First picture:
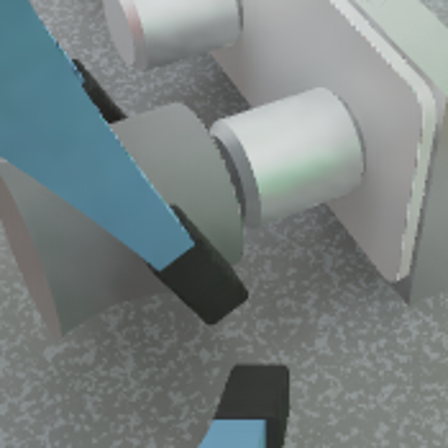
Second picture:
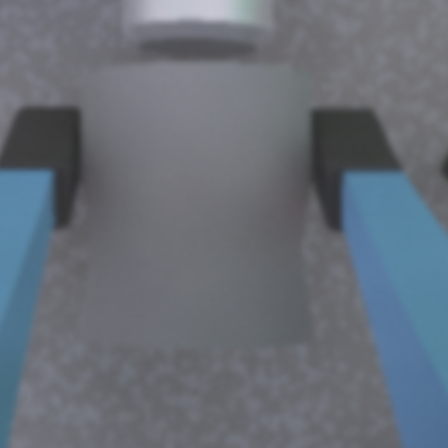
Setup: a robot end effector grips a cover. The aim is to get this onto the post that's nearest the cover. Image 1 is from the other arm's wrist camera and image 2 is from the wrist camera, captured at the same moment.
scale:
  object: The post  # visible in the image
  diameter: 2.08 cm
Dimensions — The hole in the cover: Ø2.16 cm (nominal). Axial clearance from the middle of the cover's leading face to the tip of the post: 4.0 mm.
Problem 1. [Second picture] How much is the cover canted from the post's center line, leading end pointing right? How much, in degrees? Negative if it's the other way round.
-1
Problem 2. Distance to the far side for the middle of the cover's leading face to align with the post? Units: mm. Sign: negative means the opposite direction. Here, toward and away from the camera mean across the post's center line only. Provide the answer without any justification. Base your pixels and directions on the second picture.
0.2
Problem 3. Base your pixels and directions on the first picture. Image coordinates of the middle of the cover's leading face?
x=204, y=184
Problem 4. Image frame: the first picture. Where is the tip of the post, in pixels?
x=225, y=178
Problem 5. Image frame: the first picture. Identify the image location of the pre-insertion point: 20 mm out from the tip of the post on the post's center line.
x=120, y=215
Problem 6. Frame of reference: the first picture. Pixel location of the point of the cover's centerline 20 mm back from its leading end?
x=99, y=224
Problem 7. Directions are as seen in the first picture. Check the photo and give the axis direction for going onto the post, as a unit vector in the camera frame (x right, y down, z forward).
[0.86, -0.33, 0.39]
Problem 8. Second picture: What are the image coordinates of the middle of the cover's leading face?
x=195, y=76
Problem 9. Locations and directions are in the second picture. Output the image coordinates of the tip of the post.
x=197, y=47
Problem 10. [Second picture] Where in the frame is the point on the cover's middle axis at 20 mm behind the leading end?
x=196, y=229
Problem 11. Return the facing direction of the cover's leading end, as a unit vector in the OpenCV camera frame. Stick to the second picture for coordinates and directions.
[0.01, -0.97, 0.25]
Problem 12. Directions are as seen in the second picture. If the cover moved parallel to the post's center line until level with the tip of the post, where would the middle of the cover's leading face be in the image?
x=196, y=47
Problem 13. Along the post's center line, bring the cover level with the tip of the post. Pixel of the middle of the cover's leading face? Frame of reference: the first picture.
x=224, y=177
